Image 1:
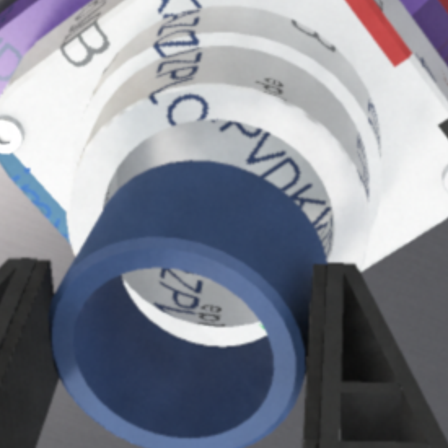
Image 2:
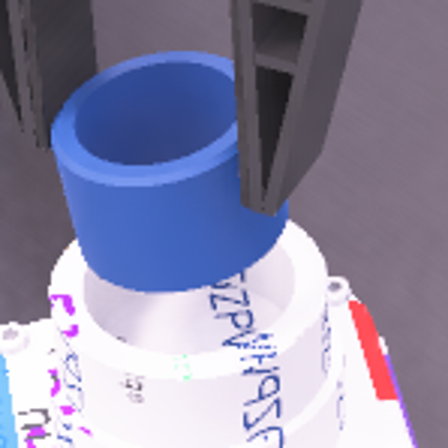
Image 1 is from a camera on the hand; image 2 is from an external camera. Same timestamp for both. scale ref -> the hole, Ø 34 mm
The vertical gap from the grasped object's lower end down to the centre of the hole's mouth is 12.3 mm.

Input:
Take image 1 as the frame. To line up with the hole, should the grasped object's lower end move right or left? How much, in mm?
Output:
0 mm

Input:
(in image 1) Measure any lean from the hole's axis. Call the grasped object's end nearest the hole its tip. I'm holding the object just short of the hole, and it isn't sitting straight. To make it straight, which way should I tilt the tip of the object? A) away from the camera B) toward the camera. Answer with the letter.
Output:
A

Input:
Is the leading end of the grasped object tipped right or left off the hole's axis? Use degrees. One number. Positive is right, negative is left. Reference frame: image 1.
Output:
6.5

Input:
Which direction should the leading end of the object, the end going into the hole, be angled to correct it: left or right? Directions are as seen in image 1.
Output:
left
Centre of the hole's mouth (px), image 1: (218, 227)
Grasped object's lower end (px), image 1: (209, 268)
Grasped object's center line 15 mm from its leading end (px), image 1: (185, 327)
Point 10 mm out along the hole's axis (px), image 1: (212, 260)
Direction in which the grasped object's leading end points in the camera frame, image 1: [0.14, -0.52, 0.84]
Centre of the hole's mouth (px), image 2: (189, 282)
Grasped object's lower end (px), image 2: (183, 223)
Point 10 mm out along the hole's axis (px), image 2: (185, 234)
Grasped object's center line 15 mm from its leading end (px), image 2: (165, 147)
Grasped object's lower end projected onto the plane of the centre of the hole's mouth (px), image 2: (188, 282)
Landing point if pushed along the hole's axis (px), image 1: (217, 227)
